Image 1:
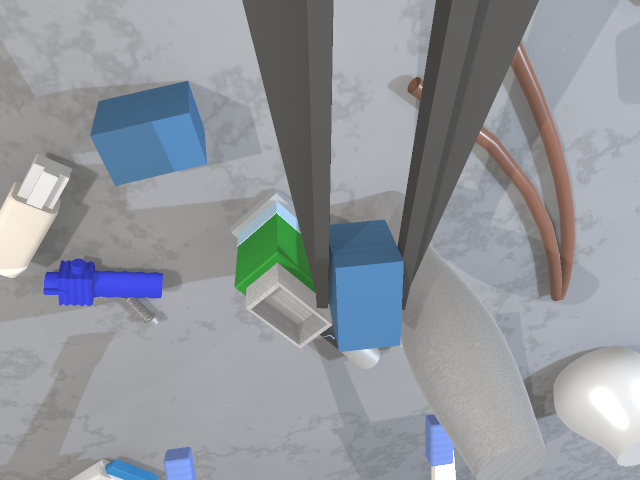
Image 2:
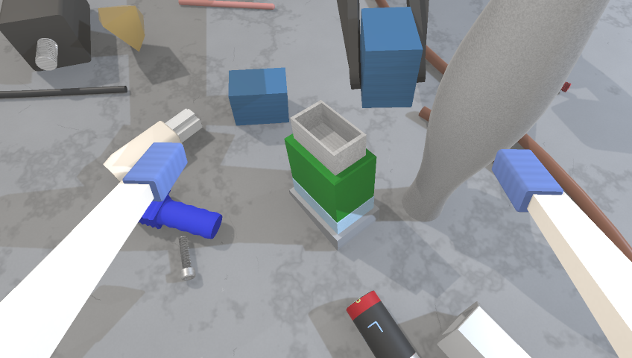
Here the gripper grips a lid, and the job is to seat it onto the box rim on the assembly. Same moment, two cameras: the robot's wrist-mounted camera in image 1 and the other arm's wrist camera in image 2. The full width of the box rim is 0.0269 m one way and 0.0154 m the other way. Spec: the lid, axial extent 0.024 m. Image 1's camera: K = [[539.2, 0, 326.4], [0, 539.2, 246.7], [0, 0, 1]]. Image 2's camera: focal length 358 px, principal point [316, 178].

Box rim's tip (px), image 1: [289, 316]
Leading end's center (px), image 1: [355, 262]
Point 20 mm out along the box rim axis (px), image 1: [291, 358]
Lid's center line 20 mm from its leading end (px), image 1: [367, 300]
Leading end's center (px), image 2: [383, 84]
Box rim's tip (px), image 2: [327, 126]
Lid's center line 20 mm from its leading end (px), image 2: [388, 37]
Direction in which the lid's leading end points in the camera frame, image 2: [0.05, 0.64, 0.77]
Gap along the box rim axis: 2 mm
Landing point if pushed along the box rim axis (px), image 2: [383, 87]
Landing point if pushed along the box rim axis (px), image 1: [354, 260]
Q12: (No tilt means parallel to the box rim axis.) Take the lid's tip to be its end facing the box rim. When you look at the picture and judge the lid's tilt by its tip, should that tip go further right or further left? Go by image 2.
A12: The tip should go further right.
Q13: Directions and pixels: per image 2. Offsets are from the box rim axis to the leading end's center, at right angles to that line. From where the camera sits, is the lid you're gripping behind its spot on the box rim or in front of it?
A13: Behind
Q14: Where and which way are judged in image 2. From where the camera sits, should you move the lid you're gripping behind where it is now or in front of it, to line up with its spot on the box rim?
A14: In front
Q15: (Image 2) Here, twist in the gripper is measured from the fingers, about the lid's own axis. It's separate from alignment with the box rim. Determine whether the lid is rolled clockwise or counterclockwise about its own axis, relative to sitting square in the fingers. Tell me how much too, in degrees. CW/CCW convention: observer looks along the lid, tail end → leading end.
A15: Counterclockwise, 3°
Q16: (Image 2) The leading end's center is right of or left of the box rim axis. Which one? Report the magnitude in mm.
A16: Right, 22 mm
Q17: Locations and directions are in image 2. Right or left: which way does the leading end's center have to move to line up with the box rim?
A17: Left
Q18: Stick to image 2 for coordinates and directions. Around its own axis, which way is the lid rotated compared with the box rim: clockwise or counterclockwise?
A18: Clockwise
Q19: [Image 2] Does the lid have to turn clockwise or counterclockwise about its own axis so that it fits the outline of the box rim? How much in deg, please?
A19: Counterclockwise, 40°
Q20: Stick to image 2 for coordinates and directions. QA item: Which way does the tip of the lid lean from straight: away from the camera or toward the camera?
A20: The tip leans 2° toward the camera.
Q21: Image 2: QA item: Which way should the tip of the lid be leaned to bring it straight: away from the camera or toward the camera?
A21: The tip should be leaned 2° away from the camera.
